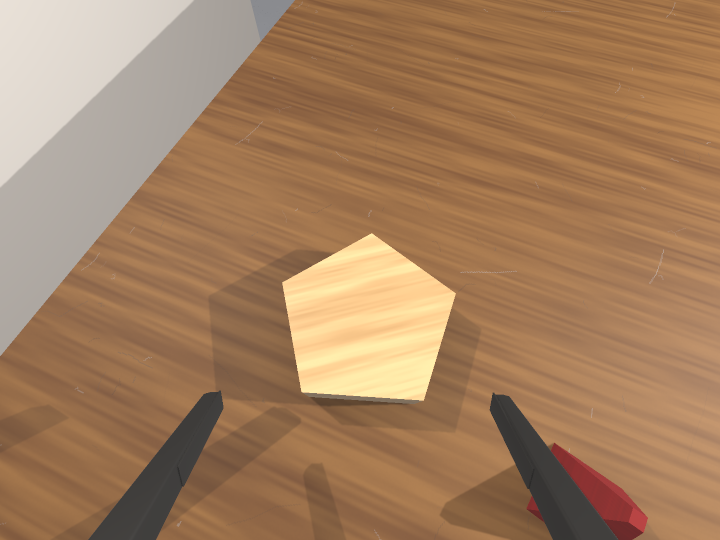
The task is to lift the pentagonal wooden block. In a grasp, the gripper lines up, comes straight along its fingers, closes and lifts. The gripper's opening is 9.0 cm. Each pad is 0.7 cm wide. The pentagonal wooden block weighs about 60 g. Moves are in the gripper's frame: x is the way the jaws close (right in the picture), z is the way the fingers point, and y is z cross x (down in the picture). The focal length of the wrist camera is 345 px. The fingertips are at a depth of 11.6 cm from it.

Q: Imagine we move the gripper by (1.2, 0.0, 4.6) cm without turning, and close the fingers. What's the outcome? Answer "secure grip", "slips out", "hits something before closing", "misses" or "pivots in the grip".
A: secure grip
